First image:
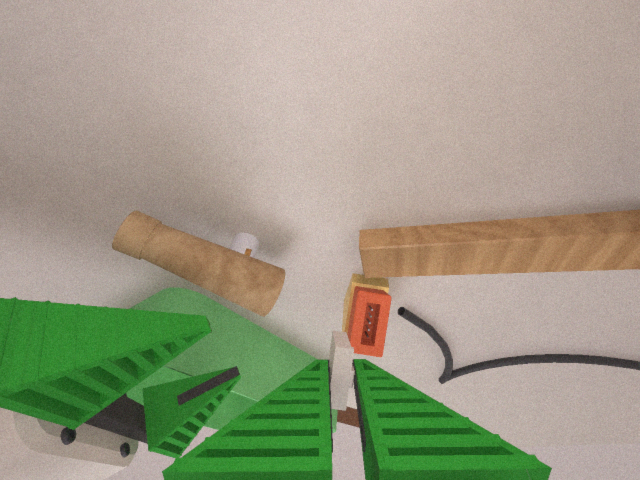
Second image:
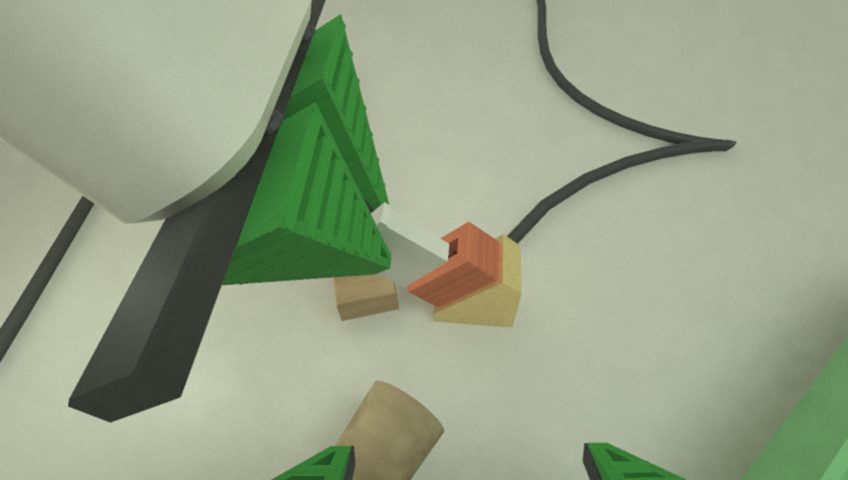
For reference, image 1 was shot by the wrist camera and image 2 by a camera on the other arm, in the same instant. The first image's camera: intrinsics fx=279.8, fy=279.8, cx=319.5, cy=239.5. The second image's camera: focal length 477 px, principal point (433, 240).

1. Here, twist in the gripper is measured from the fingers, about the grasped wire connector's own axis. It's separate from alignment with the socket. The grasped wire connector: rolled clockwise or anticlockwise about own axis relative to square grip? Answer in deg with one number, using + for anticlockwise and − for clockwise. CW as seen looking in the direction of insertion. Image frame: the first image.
-9
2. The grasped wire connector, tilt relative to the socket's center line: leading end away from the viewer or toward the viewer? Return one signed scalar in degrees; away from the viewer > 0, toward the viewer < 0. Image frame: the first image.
2
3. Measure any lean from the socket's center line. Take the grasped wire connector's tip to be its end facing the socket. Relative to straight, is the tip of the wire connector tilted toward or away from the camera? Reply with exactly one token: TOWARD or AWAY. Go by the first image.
AWAY
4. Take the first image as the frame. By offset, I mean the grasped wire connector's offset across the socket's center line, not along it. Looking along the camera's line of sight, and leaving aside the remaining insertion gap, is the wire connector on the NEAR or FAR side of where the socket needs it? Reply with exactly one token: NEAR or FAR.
FAR
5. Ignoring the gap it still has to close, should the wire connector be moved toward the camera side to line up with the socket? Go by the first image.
Yes
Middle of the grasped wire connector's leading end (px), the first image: (336, 353)
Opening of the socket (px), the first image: (370, 324)
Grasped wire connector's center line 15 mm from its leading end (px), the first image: (339, 370)
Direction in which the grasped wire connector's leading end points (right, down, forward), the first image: [-0.01, 0.04, 1.00]
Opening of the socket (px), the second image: (436, 257)
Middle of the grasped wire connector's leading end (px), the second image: (426, 266)
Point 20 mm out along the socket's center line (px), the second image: (385, 226)
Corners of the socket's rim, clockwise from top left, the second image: (418, 260), (458, 237), (457, 253), (416, 276)
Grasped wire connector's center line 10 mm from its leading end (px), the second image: (396, 250)
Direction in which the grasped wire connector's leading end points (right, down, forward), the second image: [0.77, 0.45, 0.46]
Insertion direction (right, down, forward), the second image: [0.74, 0.45, 0.49]
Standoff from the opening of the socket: 11.5 mm
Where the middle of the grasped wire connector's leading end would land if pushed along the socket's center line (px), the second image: (457, 284)
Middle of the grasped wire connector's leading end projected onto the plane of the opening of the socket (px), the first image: (334, 343)
